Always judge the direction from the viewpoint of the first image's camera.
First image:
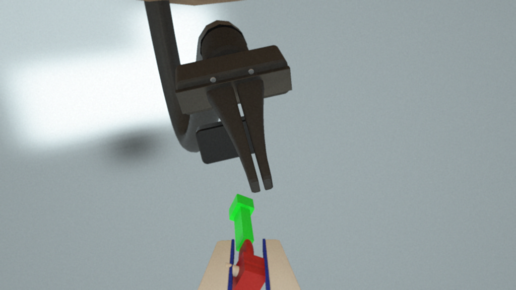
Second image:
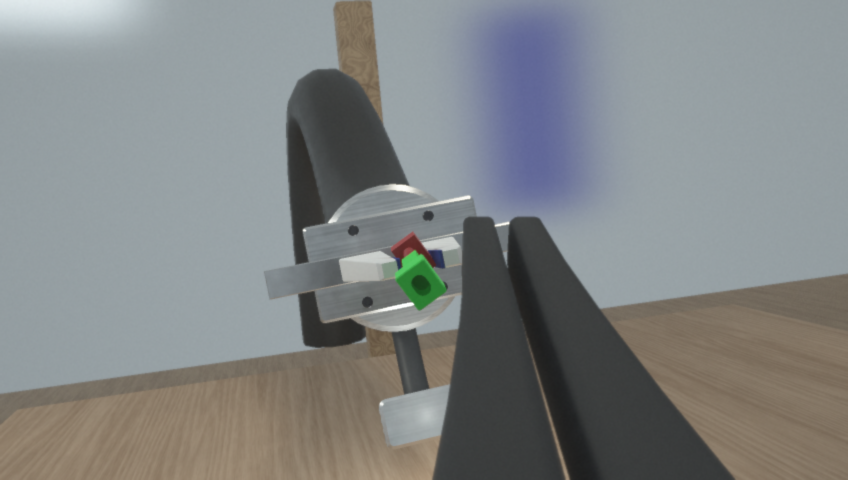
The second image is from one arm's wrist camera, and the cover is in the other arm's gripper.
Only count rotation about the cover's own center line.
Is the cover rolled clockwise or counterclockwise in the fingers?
Clockwise
